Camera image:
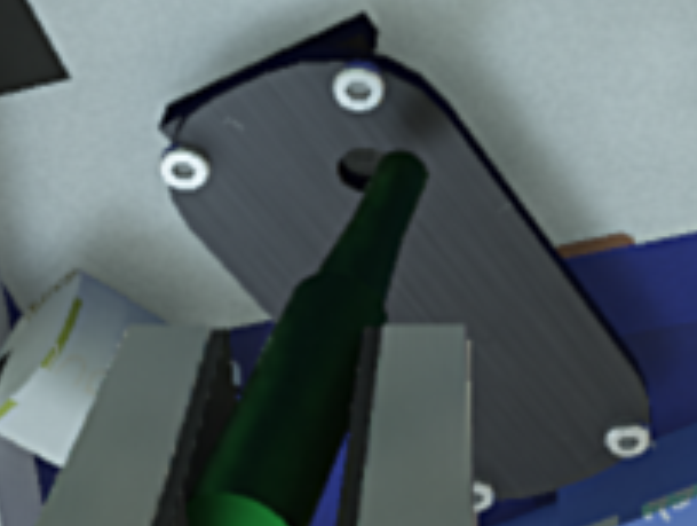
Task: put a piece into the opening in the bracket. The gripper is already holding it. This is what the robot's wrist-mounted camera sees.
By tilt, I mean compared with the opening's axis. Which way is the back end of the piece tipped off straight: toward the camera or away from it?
The back end is tipped toward the camera.
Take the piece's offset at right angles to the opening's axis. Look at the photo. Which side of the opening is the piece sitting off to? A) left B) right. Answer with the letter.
B
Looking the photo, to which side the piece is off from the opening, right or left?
Right
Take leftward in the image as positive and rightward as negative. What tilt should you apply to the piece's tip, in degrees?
12°
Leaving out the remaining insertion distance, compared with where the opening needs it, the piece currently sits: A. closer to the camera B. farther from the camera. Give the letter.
A
